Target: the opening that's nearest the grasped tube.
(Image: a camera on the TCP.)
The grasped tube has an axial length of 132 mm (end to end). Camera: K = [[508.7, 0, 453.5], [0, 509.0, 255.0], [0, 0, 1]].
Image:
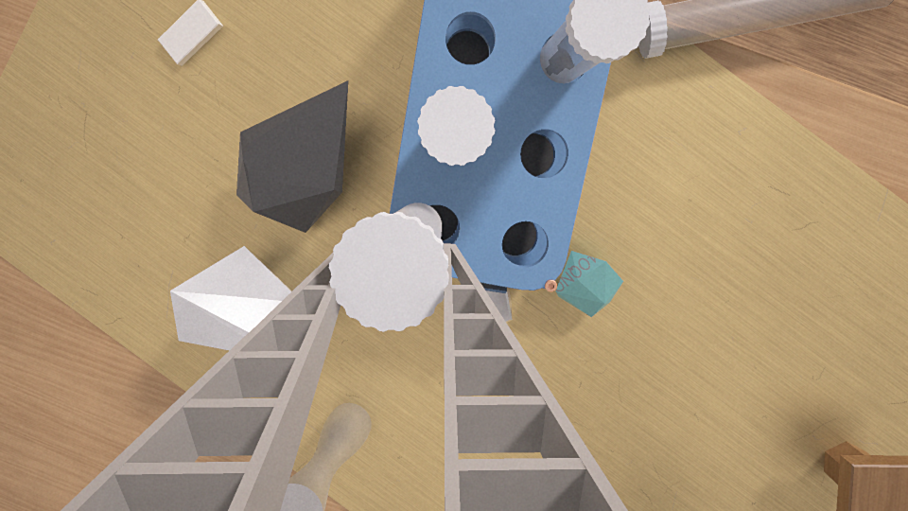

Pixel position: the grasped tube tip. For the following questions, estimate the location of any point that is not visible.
(418, 226)

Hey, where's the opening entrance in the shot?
(436, 228)

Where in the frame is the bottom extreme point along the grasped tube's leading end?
(418, 247)

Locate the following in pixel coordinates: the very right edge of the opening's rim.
(459, 228)

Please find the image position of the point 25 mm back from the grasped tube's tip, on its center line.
(415, 231)

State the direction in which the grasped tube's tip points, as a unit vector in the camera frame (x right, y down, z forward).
[-0.01, -0.15, 0.99]

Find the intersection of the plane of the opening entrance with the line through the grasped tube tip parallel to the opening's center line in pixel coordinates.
(419, 222)

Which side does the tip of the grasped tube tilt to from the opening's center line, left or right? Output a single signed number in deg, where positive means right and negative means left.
0

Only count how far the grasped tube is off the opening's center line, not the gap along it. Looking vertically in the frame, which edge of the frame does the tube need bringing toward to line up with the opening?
The bottom edge

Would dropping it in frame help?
Yes

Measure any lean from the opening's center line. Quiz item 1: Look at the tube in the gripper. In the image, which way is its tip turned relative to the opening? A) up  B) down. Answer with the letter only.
B

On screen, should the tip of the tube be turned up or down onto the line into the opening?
up
